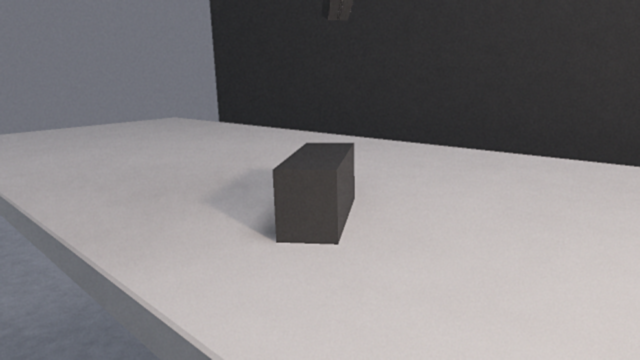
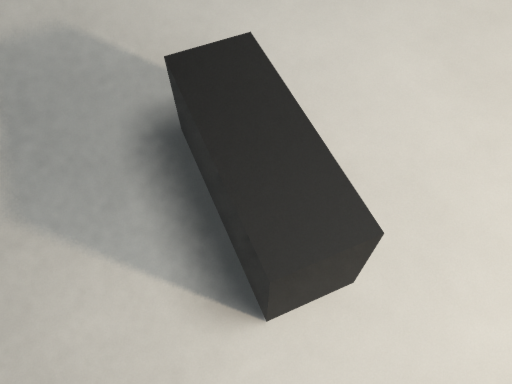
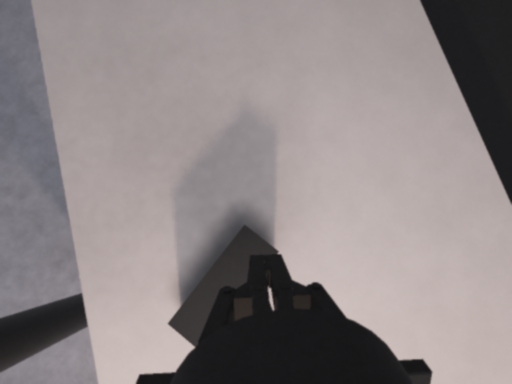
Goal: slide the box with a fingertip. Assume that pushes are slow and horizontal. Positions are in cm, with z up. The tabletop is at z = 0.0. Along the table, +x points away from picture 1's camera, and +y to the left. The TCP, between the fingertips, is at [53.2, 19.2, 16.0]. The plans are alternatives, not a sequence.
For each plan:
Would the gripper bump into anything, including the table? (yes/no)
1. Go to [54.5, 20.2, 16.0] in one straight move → no
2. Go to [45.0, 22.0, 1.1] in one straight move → yes
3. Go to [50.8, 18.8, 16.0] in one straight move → no
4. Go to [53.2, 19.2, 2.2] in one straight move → yes
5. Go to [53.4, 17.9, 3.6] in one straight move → yes
